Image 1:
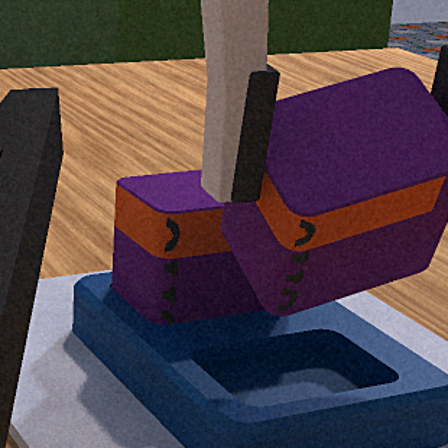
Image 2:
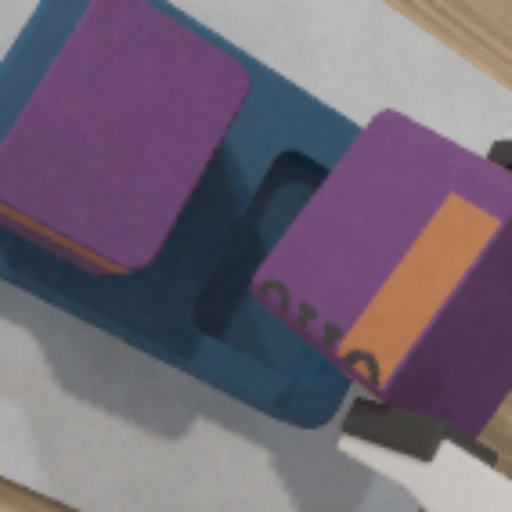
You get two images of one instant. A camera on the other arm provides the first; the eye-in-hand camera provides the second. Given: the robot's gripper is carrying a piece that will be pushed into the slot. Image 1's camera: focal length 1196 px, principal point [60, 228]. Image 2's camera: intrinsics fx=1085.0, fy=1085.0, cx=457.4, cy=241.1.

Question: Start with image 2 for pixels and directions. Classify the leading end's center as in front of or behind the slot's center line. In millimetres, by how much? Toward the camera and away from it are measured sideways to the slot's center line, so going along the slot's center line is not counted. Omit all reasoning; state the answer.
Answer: behind, 2.9 mm
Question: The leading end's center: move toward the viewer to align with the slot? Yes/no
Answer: yes
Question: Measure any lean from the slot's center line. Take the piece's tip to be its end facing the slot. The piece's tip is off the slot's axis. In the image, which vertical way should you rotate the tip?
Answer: Down
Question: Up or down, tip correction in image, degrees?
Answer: Down 30°
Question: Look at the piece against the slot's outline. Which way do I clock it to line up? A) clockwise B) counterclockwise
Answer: B
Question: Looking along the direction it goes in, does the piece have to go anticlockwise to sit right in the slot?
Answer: Yes
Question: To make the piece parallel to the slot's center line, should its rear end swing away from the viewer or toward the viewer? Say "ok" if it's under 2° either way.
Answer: toward
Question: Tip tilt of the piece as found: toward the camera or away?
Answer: As found, the tip is tilted 17° toward the camera.
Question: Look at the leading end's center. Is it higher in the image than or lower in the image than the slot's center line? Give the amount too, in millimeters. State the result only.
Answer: higher, 5.4 mm
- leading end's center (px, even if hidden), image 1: [323, 243]
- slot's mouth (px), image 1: [292, 365]
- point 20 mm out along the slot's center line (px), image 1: [300, 290]
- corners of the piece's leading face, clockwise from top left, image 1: [217, 220], [372, 173], [433, 267], [271, 319]
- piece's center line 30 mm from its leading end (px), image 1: [346, 165]
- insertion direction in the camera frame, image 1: [-0.03, 0.94, 0.34]
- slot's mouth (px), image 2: [299, 266]
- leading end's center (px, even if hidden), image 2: [358, 230]
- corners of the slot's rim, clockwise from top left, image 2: [283, 141], [403, 215], [314, 391], [183, 322]
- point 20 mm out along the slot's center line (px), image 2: [329, 262]
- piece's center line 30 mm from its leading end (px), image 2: [461, 300]
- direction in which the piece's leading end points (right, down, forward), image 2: [-0.66, -0.41, 0.62]
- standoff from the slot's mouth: 31.1 mm
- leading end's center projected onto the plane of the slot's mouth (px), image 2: [307, 240]
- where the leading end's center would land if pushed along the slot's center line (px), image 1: [311, 359]
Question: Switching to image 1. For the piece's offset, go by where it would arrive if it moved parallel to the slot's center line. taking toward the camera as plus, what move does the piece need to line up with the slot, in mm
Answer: +4.4 mm
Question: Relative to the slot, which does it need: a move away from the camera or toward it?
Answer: toward
